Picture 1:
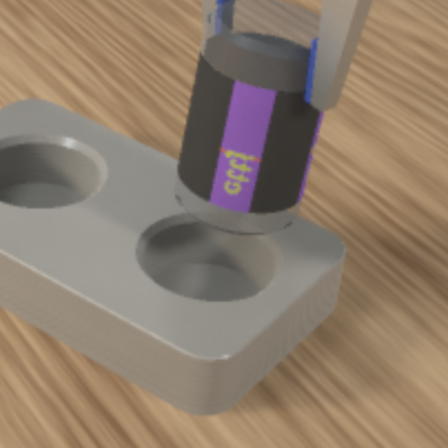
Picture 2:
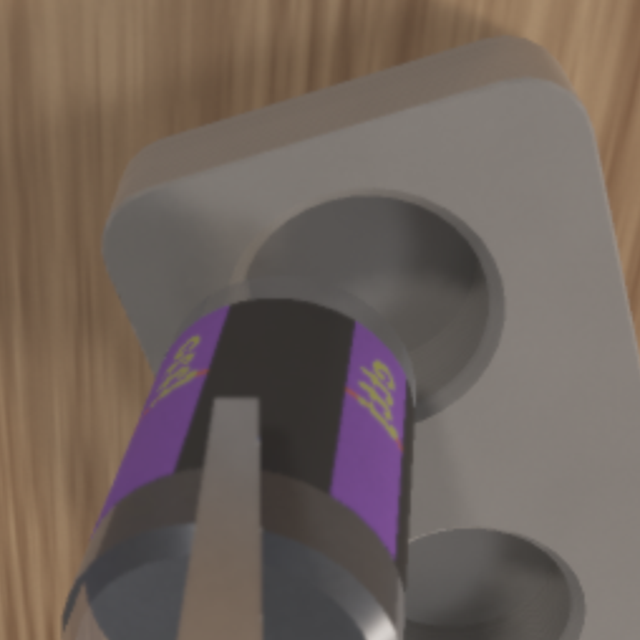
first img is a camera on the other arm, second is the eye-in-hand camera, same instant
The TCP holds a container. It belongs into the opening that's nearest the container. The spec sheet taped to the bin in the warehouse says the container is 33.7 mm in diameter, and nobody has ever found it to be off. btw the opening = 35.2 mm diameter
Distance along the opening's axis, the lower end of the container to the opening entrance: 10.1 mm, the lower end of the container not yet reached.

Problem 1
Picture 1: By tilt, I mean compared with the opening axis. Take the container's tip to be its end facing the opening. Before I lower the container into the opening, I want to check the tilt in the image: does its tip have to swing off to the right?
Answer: Yes

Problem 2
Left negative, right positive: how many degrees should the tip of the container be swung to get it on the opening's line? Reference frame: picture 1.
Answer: 5°

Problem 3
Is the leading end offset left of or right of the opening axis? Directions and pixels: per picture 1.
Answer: Right

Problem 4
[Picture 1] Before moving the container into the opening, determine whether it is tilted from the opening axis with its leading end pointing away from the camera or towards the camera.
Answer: Towards

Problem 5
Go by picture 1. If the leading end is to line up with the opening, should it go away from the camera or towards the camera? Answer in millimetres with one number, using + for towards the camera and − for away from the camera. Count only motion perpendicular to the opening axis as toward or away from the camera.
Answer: 10

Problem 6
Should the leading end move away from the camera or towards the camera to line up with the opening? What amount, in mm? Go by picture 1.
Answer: Towards, 10 mm

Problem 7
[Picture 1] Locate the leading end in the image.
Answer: (235, 204)

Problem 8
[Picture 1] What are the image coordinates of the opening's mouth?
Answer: (209, 254)

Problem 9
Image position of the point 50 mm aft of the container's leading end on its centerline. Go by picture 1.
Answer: (273, 32)

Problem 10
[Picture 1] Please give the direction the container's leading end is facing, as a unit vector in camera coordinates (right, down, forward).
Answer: [-0.17, 0.87, 0.47]

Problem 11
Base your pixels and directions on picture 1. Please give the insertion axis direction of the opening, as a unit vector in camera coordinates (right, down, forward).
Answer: [-0.09, 0.85, 0.52]

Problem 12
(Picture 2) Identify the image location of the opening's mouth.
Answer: (364, 317)

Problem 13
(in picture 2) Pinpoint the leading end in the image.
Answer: (290, 380)

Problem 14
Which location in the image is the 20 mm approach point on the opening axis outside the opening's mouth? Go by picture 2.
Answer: (370, 396)

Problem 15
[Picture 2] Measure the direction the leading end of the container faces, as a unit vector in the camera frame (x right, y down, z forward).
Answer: [0.13, -0.51, 0.85]

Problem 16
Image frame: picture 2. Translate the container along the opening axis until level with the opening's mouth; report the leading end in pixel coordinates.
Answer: (291, 341)

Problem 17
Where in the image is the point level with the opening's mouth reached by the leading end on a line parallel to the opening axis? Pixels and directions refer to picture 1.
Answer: (231, 235)

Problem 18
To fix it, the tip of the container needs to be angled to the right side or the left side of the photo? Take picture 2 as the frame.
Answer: It needs to be angled to the left side.

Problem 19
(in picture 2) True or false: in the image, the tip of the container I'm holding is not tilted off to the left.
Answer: True
